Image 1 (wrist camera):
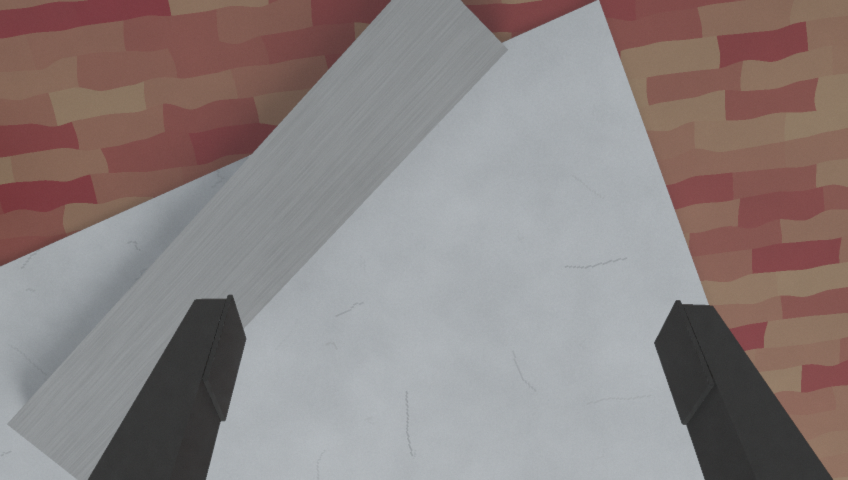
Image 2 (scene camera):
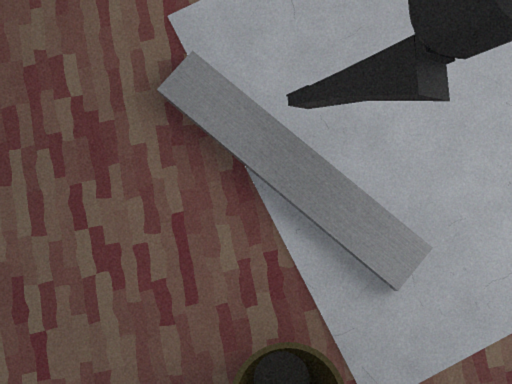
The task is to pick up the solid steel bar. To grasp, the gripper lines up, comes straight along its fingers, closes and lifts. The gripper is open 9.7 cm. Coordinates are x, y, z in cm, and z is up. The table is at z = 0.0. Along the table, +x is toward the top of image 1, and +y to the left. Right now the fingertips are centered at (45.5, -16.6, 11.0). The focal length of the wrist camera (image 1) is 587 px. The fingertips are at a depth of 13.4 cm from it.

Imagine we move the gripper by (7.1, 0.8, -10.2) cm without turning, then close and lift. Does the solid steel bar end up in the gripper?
No
